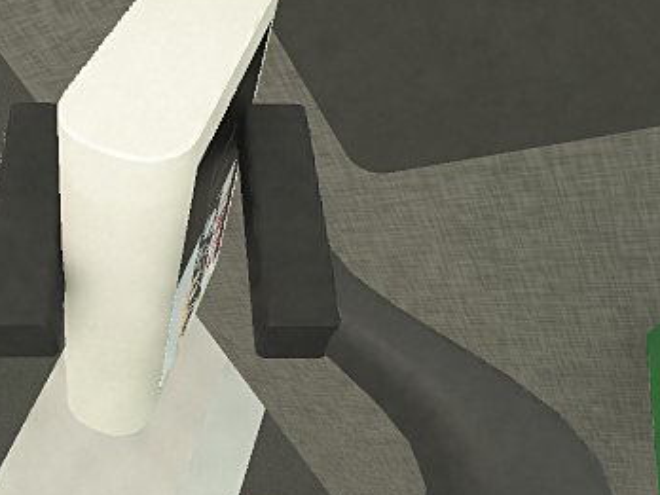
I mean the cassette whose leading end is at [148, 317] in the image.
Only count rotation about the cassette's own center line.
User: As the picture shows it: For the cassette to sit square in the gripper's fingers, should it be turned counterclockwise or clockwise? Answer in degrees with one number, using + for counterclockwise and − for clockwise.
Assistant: +22
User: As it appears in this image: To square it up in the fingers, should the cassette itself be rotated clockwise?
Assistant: no
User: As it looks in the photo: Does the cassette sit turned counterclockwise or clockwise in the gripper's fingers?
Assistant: clockwise
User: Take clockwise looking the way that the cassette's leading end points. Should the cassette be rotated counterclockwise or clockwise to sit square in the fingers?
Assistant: counterclockwise
